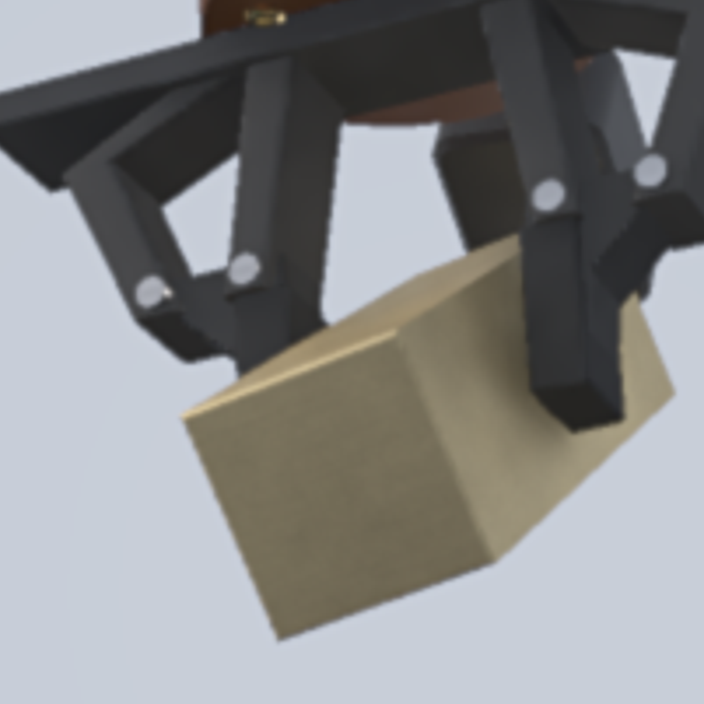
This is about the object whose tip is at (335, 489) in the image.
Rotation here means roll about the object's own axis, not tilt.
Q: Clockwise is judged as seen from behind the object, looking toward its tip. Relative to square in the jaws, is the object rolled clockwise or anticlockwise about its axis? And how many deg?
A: Clockwise, 8°
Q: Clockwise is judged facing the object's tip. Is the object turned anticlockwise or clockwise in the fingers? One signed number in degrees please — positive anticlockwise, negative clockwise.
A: 8
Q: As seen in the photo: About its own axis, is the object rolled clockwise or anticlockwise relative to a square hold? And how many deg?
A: Anticlockwise, 8°
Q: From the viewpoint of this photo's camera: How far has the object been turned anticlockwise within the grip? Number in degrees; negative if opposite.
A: 8
